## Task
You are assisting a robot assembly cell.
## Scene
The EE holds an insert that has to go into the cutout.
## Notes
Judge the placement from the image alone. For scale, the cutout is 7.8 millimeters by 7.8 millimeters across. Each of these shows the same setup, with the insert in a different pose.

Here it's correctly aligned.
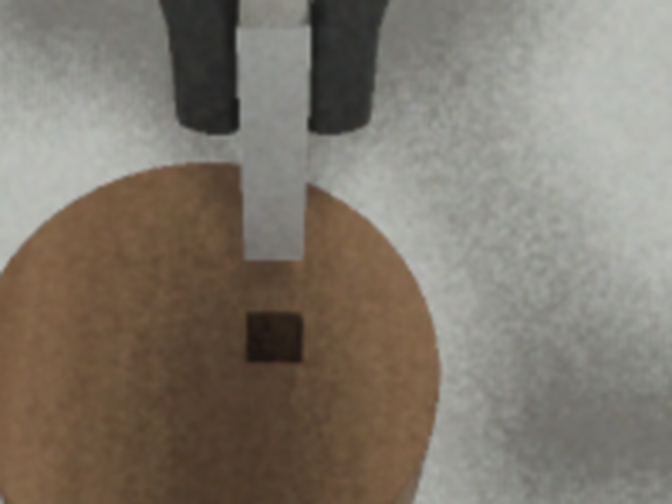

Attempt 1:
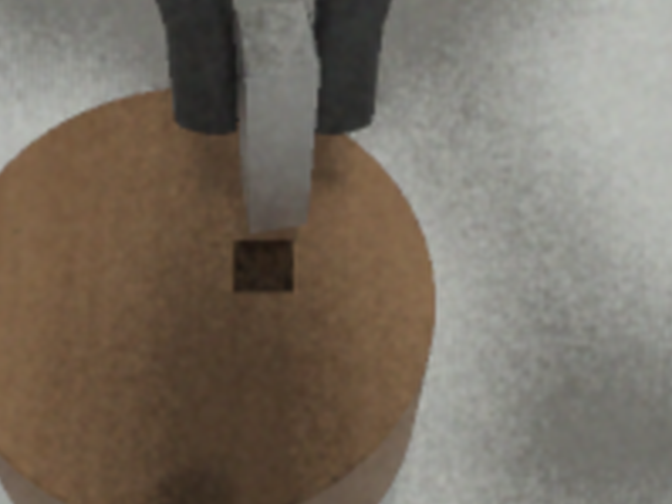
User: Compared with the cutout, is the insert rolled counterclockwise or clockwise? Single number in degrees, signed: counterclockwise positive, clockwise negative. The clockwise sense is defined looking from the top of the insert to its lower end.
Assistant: 9

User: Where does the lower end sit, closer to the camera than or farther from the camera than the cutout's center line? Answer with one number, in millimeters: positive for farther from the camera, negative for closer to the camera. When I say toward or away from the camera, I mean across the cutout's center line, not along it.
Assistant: -0.1

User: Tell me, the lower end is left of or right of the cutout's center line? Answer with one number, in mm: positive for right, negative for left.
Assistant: 1.6

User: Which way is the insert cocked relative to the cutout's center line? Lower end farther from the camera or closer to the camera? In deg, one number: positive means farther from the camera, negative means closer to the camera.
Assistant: 11

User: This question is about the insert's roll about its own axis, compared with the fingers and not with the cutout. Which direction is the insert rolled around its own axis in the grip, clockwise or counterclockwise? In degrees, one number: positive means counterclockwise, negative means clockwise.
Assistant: 9

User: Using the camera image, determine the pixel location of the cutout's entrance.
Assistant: [262, 265]

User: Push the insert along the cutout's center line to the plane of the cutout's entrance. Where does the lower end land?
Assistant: [274, 265]

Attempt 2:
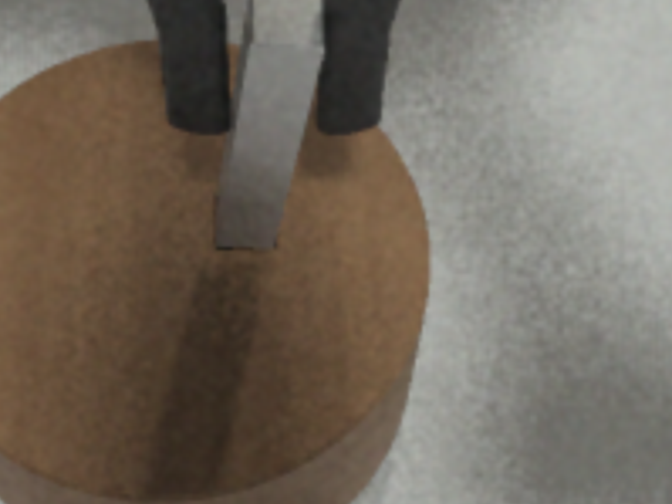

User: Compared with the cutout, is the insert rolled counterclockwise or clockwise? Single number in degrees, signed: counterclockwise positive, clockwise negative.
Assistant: -2

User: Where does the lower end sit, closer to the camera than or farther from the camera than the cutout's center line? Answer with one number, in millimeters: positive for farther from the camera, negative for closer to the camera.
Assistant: -2.3

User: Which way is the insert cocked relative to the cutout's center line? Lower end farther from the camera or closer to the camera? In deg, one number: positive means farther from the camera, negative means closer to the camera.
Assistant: 5

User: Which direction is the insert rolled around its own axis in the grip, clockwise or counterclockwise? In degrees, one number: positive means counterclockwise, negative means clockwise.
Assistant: 0

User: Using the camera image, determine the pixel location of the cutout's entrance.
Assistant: [245, 220]

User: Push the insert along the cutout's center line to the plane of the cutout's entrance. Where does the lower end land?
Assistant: [245, 236]

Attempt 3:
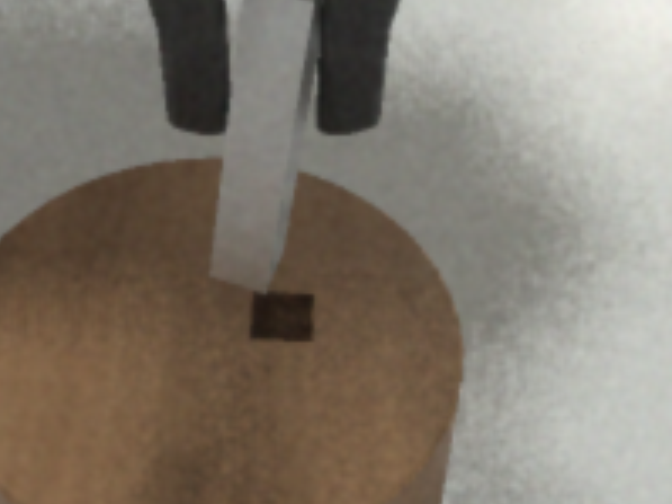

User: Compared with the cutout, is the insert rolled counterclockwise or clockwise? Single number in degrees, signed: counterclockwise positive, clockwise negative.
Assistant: -16

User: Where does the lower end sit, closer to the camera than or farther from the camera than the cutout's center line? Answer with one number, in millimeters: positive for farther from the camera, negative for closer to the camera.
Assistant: -2.2

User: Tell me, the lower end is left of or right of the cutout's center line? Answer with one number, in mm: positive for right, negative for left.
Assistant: -4.4

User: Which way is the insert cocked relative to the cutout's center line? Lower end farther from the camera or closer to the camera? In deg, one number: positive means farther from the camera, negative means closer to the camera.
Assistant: 4

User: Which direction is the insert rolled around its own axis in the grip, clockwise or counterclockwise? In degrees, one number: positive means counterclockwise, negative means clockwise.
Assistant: -18

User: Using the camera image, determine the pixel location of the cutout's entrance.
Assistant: [282, 315]

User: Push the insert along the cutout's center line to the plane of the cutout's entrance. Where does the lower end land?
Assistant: [246, 329]

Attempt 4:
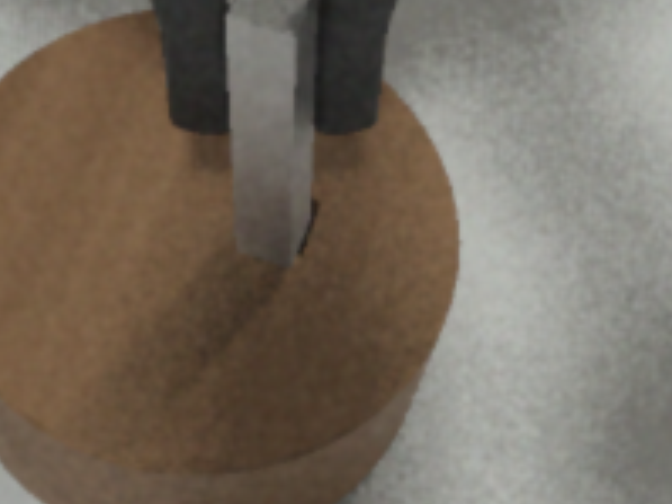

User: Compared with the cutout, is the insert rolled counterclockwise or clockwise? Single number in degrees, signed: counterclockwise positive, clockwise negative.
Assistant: -2

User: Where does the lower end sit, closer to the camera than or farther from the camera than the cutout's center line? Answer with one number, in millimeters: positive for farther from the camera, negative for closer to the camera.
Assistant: -2.9

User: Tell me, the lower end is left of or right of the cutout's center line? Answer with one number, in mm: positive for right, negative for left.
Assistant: -0.6

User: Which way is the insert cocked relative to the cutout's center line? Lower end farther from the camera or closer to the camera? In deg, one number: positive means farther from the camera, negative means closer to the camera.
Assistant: 0

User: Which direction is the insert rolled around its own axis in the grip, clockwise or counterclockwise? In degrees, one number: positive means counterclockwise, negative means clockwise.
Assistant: -20

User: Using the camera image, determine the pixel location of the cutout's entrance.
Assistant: [281, 218]

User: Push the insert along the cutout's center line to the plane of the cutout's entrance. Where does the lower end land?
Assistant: [272, 238]

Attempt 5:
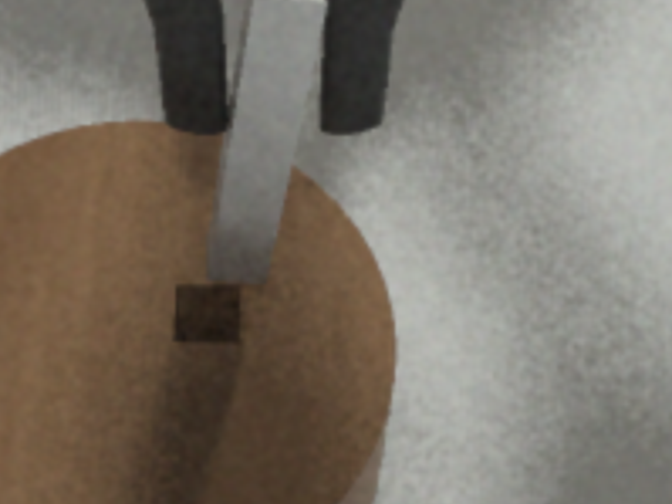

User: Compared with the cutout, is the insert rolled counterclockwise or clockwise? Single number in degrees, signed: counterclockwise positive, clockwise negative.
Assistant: 1

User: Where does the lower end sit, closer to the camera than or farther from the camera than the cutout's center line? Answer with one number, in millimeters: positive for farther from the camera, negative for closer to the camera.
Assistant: 4.6

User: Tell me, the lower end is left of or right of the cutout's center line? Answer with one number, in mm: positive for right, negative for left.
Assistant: 3.9

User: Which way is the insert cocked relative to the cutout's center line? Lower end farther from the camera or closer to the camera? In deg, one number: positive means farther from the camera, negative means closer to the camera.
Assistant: -5

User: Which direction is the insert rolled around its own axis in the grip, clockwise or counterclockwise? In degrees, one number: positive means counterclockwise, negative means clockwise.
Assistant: 0

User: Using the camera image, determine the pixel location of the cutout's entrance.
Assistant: [207, 313]

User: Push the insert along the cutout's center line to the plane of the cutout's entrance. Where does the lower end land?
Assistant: [237, 278]

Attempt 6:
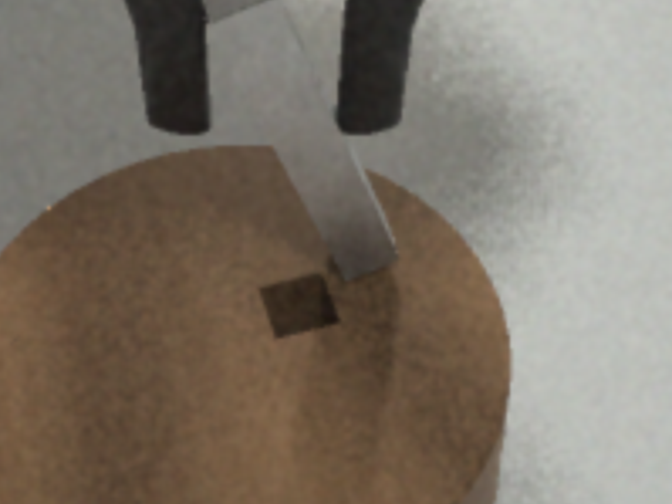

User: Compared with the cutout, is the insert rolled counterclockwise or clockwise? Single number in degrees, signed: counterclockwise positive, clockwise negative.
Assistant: -3

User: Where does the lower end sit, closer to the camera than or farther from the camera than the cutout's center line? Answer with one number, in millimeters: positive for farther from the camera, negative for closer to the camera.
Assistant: 7.1

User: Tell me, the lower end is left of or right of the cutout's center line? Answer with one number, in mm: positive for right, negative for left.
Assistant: 8.2

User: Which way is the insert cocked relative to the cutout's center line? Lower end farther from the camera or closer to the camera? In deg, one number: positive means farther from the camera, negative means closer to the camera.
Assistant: 4

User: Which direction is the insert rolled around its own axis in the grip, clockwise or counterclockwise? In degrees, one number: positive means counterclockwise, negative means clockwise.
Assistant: 14

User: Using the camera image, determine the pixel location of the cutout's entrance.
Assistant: [299, 304]

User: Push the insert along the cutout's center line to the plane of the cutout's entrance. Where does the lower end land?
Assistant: [366, 254]

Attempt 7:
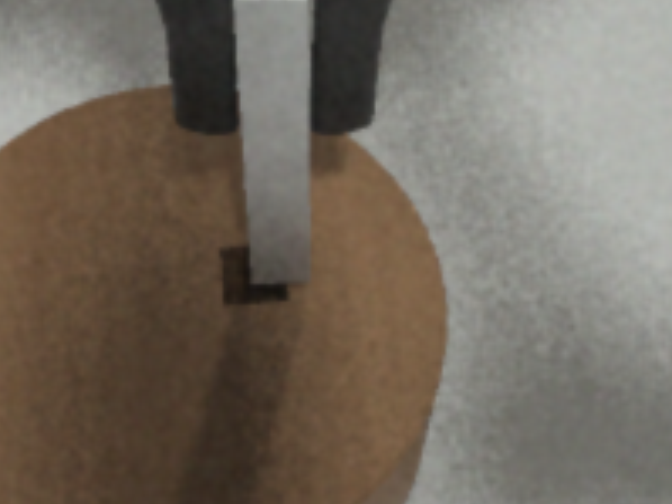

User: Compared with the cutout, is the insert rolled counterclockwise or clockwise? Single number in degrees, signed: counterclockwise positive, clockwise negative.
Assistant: -5

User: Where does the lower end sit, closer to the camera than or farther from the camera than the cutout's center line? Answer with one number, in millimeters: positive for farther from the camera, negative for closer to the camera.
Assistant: 0.8

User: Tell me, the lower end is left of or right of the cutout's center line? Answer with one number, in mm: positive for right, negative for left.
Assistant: 3.3

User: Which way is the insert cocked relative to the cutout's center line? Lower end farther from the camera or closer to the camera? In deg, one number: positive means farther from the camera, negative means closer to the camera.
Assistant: -8

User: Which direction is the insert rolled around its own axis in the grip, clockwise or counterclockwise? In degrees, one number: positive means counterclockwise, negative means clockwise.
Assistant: 0

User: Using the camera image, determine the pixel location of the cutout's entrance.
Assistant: [253, 273]

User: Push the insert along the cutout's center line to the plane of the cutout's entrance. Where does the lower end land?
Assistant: [281, 267]
